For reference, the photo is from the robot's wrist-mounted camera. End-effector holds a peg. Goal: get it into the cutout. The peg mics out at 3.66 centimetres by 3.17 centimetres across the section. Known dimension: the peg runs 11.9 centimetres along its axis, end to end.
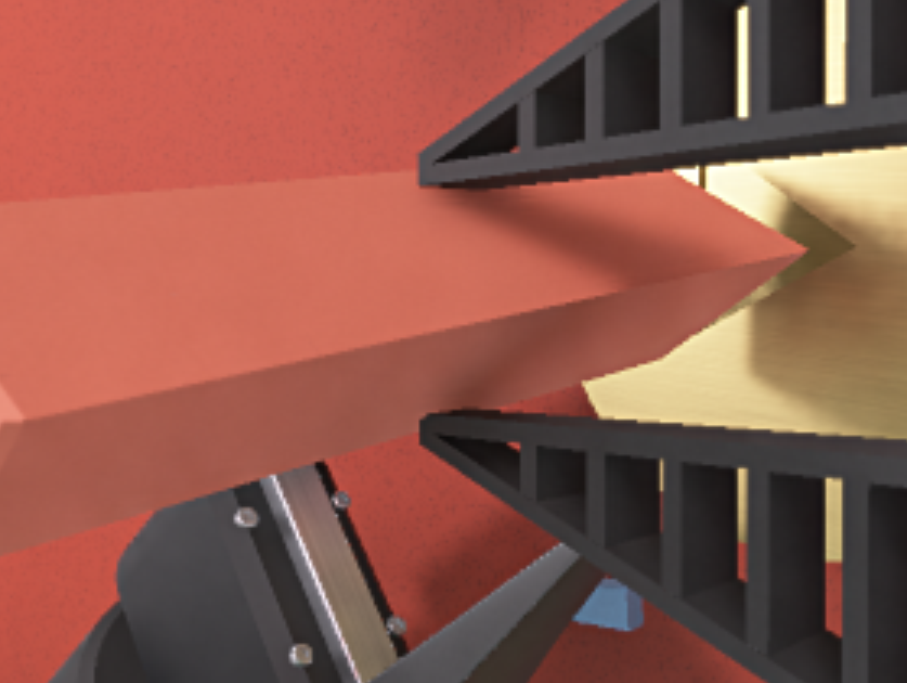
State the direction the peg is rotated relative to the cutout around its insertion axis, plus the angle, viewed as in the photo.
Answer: counterclockwise, 6°

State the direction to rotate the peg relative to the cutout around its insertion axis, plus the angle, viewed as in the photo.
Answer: clockwise, 6°

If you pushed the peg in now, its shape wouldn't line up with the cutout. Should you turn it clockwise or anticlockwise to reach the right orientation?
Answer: Turn it clockwise.

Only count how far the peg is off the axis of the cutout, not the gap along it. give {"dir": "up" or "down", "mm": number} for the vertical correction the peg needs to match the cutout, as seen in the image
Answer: {"dir": "up", "mm": 2}

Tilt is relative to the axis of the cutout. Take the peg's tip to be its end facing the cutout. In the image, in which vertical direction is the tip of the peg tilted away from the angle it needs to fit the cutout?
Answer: Up

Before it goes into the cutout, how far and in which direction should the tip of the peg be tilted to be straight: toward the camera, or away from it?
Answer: 2° away from the camera

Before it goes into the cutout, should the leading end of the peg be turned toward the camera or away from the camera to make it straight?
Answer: away

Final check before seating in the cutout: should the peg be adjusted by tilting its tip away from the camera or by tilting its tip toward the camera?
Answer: It should be adjusted by tilting its tip 2° away from the camera.
